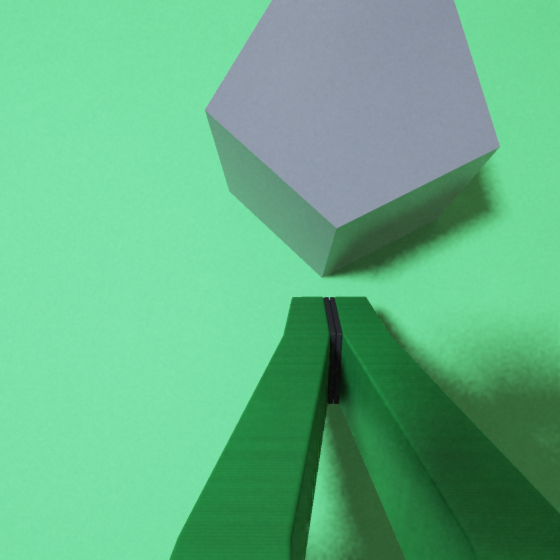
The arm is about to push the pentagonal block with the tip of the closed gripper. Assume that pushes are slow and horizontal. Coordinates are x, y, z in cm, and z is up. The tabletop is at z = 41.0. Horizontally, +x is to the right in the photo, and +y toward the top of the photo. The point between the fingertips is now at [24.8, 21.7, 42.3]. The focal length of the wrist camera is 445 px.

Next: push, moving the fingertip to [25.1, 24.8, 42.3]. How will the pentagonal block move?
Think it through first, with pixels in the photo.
The push goes from [328, 329] to [336, 214].
In the photo, it goes mostly up.
The center of mass is at [343, 138]. Projected to the push's height, it's at [340, 153].
The push's line passes through the center of mass.
Pushing up, through the center of mass, slides it with almost no turn.
Answer: It slides along with almost no turn.

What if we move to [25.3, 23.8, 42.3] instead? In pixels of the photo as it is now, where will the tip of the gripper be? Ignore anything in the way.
[346, 251]

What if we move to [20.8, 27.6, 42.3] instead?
[181, 123]

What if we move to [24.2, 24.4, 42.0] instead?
[303, 231]
